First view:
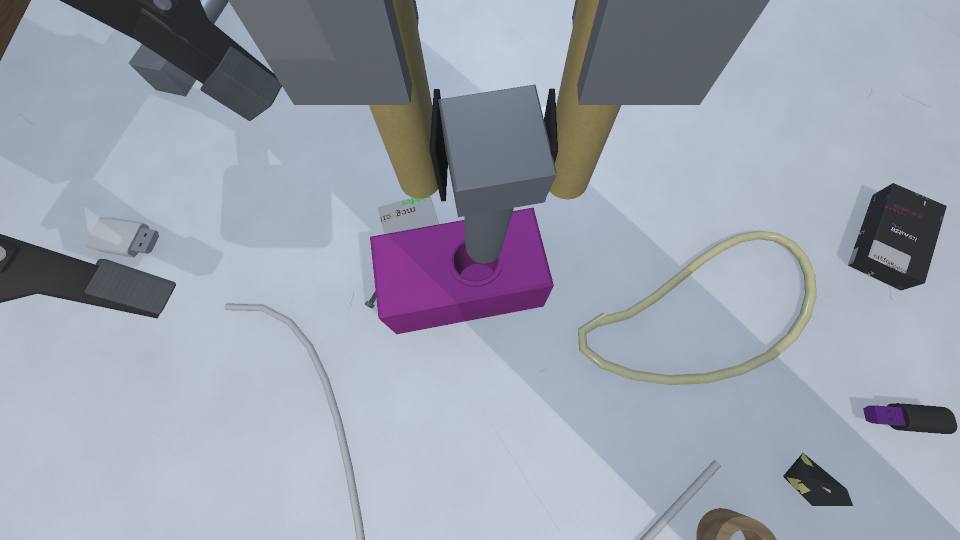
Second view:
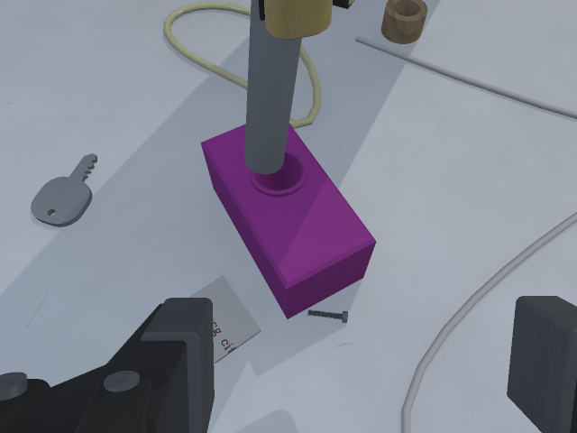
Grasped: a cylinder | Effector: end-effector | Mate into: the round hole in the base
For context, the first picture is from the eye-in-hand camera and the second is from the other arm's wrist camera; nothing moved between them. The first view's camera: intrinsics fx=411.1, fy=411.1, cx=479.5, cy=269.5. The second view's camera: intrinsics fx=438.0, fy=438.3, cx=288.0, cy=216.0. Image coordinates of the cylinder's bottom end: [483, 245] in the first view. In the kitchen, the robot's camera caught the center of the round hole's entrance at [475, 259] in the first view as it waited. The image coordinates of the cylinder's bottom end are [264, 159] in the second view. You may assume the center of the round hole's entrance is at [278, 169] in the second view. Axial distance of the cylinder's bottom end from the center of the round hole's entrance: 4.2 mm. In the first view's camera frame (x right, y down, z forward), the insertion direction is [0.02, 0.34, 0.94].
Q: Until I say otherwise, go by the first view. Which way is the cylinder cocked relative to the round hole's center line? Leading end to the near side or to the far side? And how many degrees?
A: far side, 8.3°
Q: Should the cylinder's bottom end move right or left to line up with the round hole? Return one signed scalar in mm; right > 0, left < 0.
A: -4
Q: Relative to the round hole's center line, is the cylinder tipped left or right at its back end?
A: right
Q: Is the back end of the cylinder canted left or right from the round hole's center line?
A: right
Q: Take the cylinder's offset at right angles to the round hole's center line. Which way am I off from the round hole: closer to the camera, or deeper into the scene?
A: Deeper into the scene.
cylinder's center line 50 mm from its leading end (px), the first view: [488, 207]
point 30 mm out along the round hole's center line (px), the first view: [473, 231]
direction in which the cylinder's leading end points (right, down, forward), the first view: [-0.02, 0.20, 0.98]
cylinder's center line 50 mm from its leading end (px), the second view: [273, 56]
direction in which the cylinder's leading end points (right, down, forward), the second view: [-0.11, 0.57, 0.81]
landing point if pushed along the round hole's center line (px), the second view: [264, 165]
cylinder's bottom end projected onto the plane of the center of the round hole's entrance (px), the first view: [484, 249]
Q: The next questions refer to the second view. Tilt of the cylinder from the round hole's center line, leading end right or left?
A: left
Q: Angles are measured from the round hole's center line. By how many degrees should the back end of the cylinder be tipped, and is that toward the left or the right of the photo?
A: 7.3°, toward the left.
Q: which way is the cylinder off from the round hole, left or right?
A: left
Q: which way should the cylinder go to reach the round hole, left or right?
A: right
